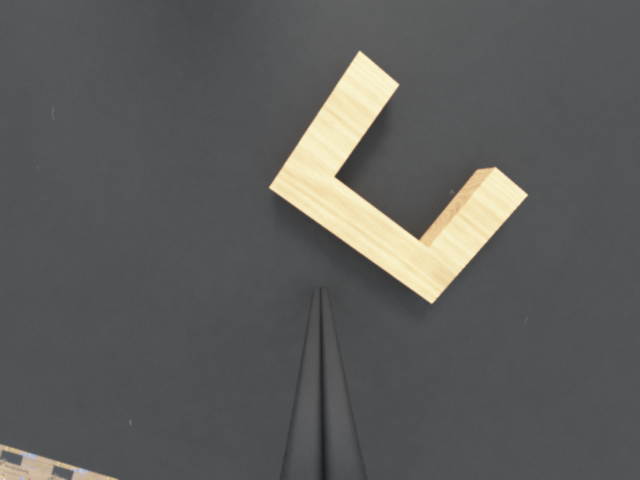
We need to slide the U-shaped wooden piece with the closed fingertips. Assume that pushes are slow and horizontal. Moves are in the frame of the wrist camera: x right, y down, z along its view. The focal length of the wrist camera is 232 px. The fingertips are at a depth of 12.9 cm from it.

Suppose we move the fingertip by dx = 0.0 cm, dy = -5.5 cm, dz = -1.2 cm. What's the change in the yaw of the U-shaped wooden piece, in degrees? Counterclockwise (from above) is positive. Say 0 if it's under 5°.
-16
